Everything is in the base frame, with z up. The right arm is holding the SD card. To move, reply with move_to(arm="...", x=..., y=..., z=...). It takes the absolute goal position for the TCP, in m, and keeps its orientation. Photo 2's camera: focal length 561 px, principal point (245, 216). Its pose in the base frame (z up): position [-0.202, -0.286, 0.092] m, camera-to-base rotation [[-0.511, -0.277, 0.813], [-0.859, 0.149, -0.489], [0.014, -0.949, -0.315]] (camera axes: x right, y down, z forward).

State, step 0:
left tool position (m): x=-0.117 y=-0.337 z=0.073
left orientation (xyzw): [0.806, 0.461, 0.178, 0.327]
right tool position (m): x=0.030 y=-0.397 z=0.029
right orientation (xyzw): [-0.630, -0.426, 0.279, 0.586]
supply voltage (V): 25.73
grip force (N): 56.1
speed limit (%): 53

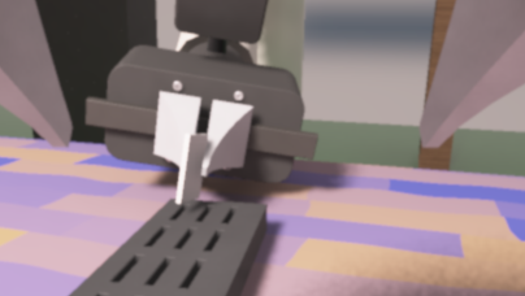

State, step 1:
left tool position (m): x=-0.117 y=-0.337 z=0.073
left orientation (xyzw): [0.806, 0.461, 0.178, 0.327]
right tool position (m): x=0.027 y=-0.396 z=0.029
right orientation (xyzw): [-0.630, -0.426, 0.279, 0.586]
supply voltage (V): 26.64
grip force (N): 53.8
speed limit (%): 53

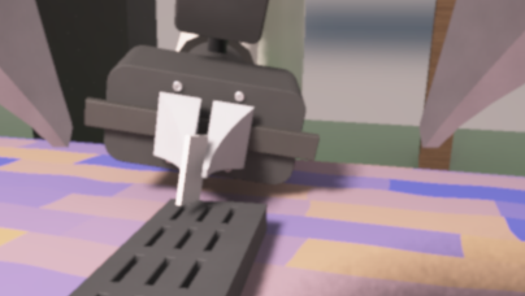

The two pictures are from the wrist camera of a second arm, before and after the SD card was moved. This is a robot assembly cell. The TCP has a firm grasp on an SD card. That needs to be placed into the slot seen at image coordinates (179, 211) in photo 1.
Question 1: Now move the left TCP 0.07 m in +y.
move_to(arm="left", x=-0.117, y=-0.267, z=0.073)
